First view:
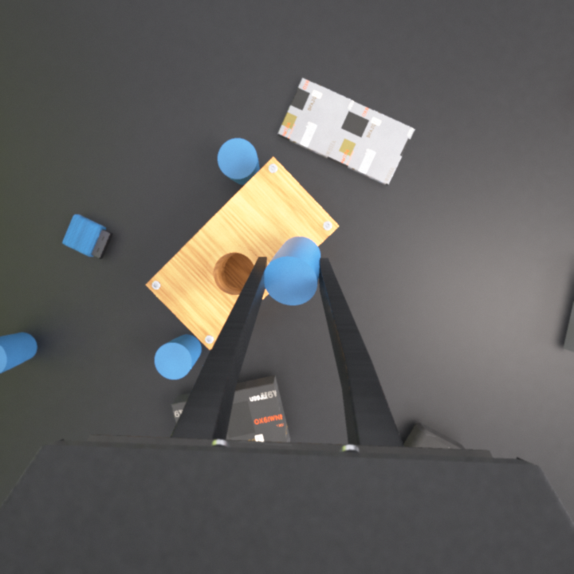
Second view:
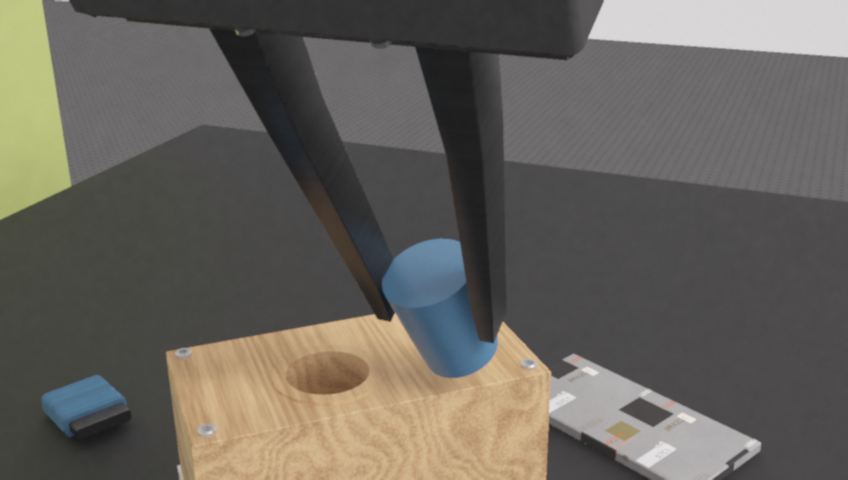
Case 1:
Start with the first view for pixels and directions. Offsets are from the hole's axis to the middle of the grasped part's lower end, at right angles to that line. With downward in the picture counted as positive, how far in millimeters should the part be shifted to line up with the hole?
+12 mm
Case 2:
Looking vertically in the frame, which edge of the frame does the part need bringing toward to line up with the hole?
The bottom edge
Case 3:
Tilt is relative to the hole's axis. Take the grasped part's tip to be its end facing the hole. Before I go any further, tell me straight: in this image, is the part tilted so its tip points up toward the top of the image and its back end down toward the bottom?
Yes
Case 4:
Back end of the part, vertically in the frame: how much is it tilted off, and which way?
22.6°, down
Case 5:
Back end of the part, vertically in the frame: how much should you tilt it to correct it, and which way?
22.6°, up
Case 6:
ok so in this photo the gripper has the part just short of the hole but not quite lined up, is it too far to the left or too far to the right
too far to the right
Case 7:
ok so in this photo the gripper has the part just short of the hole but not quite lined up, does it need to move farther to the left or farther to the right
farther to the left
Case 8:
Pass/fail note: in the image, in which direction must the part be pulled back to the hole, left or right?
Left
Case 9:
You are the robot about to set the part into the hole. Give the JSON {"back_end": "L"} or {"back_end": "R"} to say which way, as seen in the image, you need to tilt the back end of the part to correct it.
{"back_end": "R"}
